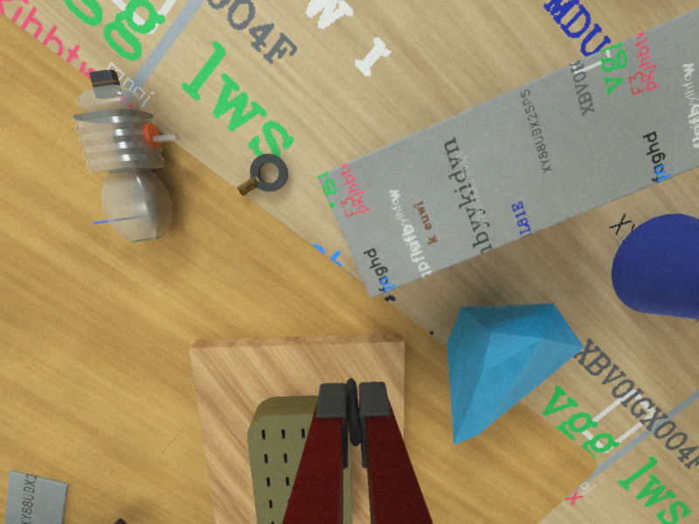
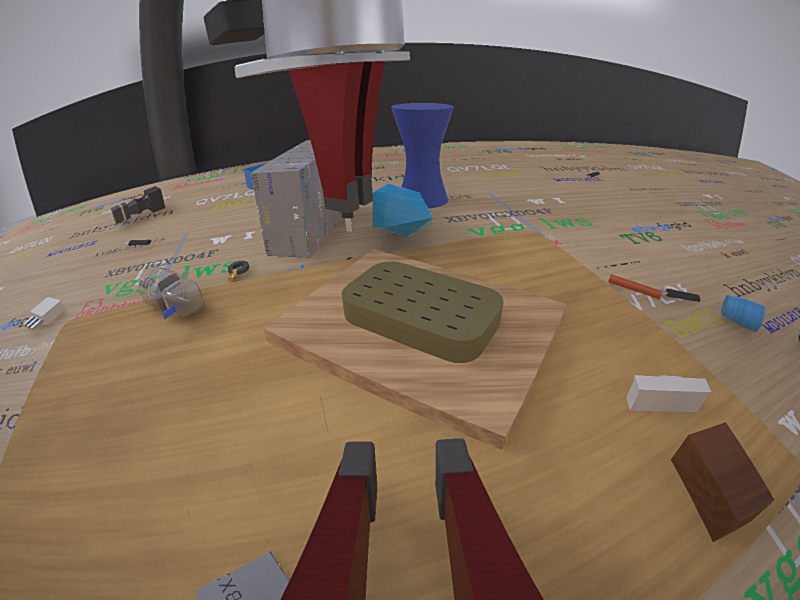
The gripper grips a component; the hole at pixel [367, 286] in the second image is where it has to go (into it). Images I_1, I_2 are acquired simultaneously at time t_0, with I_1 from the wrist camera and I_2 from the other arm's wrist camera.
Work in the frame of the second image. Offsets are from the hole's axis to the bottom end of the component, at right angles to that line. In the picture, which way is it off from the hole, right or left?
left
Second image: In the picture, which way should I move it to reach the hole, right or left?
right
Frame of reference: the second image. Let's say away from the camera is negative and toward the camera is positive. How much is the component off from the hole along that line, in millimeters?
-47 mm
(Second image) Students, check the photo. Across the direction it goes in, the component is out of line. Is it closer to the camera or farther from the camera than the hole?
Farther
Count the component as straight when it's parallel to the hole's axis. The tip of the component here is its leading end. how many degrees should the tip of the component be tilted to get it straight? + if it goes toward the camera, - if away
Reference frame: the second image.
-5°
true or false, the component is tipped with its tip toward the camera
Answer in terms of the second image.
true
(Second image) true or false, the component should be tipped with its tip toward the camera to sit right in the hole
false
